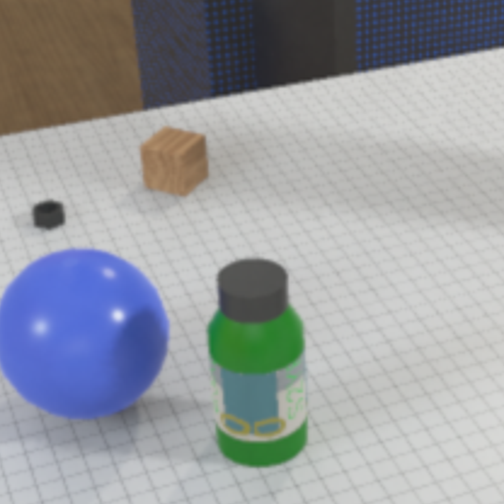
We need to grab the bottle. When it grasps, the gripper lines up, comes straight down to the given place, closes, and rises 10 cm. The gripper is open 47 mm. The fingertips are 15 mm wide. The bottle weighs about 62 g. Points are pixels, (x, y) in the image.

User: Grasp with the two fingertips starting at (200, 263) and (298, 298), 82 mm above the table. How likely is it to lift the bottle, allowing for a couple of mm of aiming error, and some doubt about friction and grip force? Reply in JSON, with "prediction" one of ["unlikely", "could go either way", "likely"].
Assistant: {"prediction": "could go either way"}
